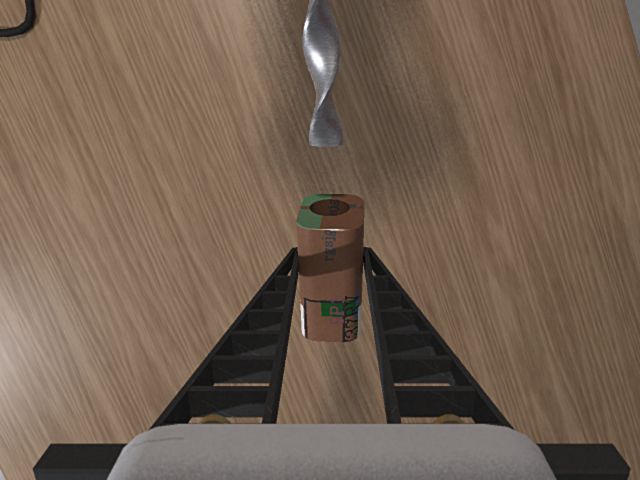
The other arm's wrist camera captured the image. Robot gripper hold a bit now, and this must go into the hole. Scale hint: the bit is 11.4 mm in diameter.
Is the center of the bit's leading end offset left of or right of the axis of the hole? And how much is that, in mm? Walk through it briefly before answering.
Leading end at (326, 144), hole at (329, 207)
Gap along the axis ≈ 24.0 mm
Pushed straight in, it lands at (327, 210)
Its miss has a component of 2.3 px left
Scale that way ≈ 2.8 px/mm
Offset = 2.3 / 2.8 = 0.8 mm
=> left, 0.8 mm
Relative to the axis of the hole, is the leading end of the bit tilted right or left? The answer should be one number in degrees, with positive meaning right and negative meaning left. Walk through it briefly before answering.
Leading end at (326, 144)
30 mm back along its center line: (321, 46)
If it were straight, that would be at (325, 46)
The difference has a component of 3.6 px left
At about 3.34 px/mm, that's 3.6 / 3.34 = 1.1 mm
Its tail end leans asin(1.1 / 30) = 2° that way, so its leading end points right
=> 2
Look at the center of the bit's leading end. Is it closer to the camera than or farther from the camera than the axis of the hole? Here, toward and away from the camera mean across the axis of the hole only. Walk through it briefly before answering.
Leading end at (326, 144), hole at (329, 207)
Gap along the axis ≈ 24.0 mm
Pushed straight in, it lands at (327, 210)
Its miss has a component of 3.2 px closer to the camera
Scale that way ≈ 1.18 px/mm
Offset = 3.2 / 1.18 = 2.7 mm
=> closer
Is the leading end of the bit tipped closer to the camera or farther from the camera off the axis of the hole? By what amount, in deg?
closer, 2°
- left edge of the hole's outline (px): (309, 207)
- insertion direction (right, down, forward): [0.01, 0.87, 0.49]
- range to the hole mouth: 17.0 cm
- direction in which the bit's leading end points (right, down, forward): [0.04, 0.89, 0.46]
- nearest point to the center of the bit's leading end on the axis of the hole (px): (328, 142)
